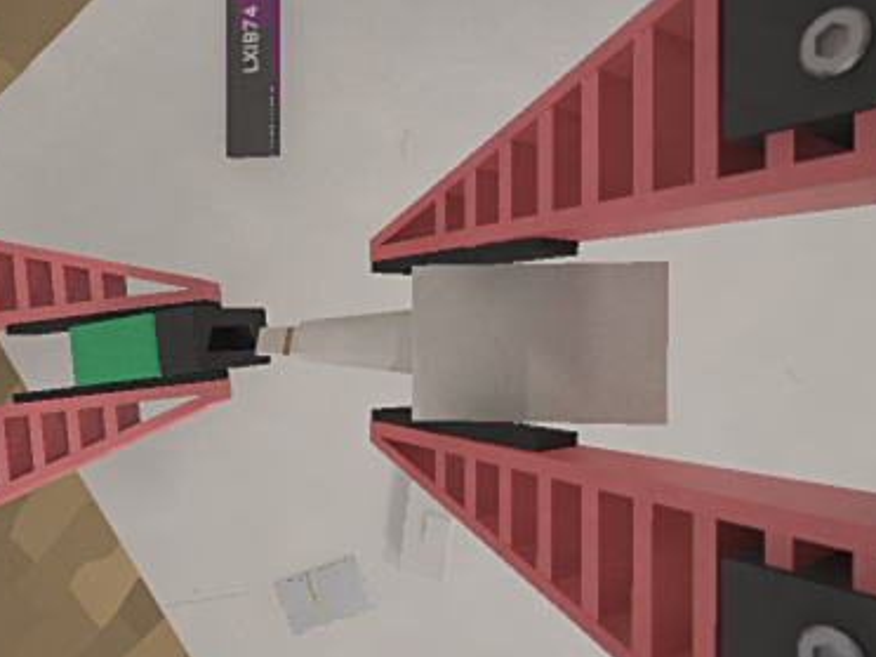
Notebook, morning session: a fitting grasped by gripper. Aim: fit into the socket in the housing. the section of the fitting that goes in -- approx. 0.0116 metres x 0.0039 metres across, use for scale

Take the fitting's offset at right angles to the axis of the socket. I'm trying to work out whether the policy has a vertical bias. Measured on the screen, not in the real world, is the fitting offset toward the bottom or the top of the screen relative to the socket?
Bottom
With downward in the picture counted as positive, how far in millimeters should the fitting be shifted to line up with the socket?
-1.2 mm
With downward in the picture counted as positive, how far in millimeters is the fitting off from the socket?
+1.2 mm
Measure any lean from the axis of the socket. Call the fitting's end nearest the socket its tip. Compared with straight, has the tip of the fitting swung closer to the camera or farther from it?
closer
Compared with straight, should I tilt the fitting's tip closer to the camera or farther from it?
Farther from the camera.
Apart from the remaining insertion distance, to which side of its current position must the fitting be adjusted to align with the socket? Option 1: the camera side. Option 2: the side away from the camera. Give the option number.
2
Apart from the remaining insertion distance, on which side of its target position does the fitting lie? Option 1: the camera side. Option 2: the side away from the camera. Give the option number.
1
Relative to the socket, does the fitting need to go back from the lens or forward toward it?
Back from the lens, 1.4 mm.
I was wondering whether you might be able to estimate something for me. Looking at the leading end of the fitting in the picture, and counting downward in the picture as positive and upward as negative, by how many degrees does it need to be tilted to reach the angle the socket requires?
+8°
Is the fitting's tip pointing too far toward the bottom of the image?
No
